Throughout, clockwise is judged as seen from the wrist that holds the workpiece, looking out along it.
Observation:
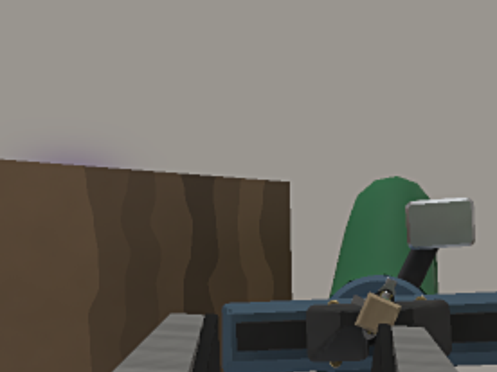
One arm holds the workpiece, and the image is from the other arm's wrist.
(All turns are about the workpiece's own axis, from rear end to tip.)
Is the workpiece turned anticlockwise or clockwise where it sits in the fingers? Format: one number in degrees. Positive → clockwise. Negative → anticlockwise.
-26

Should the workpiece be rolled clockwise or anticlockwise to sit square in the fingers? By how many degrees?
Clockwise, 26°
